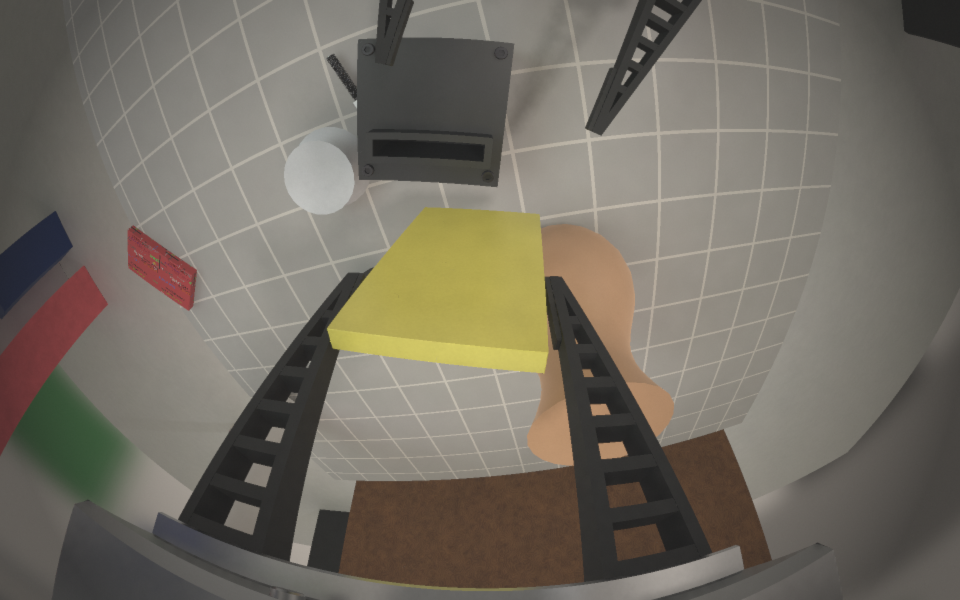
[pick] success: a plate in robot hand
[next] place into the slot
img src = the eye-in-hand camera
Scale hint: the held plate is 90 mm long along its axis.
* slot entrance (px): [427, 149]
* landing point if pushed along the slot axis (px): [481, 200]
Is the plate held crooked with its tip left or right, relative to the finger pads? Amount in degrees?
7 deg right
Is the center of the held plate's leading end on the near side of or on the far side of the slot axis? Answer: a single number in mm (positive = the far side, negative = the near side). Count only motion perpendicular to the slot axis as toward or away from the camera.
19
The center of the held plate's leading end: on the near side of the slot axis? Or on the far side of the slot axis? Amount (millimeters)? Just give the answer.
19 mm to the far side
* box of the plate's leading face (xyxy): [425, 207, 539, 227]
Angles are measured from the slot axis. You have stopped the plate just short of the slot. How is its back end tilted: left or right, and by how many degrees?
Left, 8°
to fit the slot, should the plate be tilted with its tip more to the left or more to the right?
left
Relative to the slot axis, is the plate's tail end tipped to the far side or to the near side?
near side
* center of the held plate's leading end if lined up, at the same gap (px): [420, 159]
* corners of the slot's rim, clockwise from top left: [372, 139], [485, 144], [483, 161], [372, 156]
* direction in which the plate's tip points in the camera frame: [0.13, -0.53, 0.84]
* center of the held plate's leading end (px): [481, 216]
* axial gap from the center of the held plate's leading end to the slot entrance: 20 mm
